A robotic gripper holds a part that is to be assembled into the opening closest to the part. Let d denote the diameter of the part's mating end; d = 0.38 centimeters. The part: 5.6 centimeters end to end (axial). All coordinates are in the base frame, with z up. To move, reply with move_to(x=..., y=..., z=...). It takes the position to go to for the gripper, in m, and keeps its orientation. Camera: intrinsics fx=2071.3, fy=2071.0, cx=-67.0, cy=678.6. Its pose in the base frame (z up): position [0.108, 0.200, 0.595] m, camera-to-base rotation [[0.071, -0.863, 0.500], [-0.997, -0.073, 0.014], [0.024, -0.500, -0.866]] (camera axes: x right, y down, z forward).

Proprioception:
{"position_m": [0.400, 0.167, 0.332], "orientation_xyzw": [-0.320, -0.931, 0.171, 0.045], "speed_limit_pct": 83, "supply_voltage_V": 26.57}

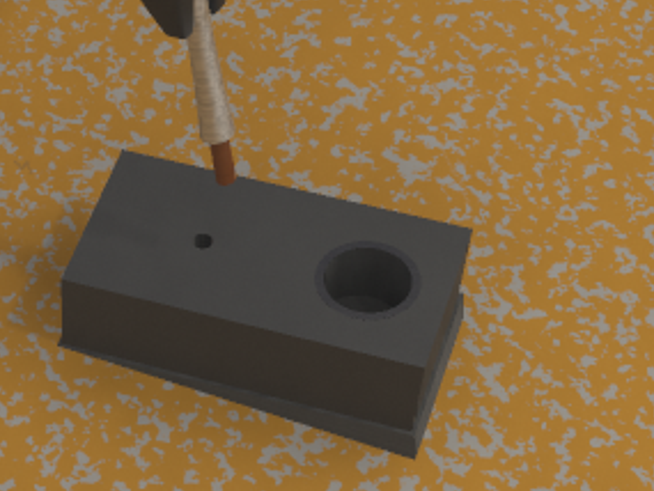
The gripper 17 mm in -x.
move_to(x=0.383, y=0.167, z=0.332)
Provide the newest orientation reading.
[-0.320, -0.931, 0.171, 0.045]
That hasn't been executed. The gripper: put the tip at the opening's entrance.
move_to(x=0.405, y=0.168, z=0.310)
